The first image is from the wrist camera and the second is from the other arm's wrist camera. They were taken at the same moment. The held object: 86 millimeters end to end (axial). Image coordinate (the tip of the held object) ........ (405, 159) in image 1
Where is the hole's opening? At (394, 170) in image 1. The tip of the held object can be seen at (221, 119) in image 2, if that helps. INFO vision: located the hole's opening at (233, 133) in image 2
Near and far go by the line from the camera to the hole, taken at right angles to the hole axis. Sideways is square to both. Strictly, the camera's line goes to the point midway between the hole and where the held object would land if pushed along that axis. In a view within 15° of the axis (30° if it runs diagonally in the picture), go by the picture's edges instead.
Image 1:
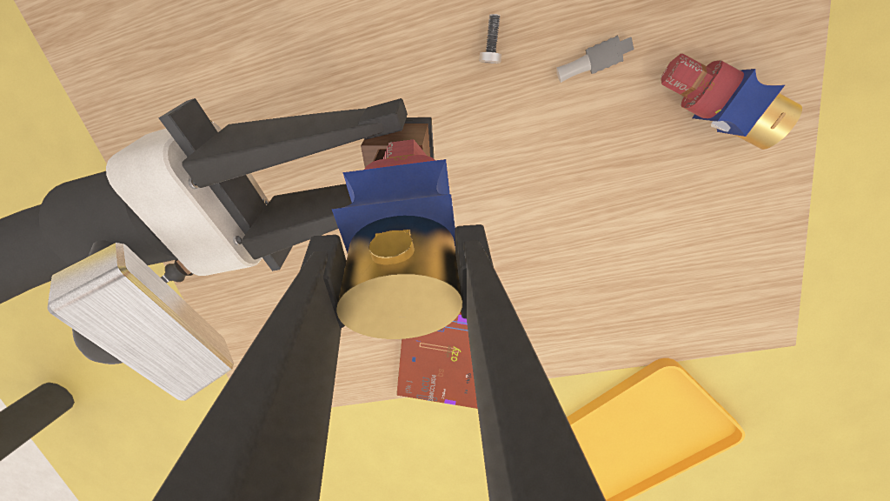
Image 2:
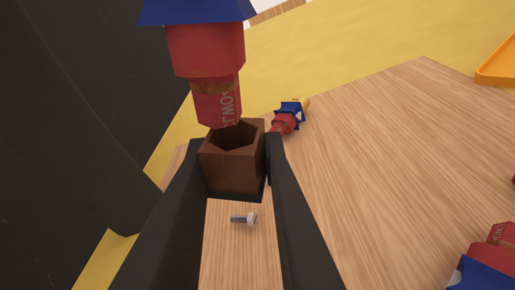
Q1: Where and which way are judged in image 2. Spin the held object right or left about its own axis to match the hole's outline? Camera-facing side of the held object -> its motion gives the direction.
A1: Left

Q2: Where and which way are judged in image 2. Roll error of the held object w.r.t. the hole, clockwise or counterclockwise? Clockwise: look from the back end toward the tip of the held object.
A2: Counterclockwise

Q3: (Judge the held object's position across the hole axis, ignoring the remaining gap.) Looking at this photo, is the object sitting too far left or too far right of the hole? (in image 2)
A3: It's sitting too far left.

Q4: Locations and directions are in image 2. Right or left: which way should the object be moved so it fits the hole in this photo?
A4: right

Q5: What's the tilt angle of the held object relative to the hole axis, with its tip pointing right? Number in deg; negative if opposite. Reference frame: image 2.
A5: -2

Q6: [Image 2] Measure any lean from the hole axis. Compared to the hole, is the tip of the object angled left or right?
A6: Left.

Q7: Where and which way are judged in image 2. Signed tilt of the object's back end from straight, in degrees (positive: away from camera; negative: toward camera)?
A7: +7°

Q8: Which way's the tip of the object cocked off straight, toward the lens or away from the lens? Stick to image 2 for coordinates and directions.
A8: Toward

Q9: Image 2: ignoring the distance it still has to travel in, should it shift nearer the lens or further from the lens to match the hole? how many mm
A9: nearer the lens, 7.9 mm

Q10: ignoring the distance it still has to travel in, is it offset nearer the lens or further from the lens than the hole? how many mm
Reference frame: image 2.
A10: further from the lens, 7.9 mm
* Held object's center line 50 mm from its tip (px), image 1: (402, 228)
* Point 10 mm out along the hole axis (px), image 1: (390, 181)
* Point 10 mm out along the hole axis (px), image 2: (229, 114)
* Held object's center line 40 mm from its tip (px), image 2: (205, 15)
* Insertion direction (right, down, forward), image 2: [0.07, 0.75, 0.65]
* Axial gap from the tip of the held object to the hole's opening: 3.4 mm
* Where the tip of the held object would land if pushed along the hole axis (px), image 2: (222, 125)
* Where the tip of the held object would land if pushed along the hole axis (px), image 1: (406, 156)
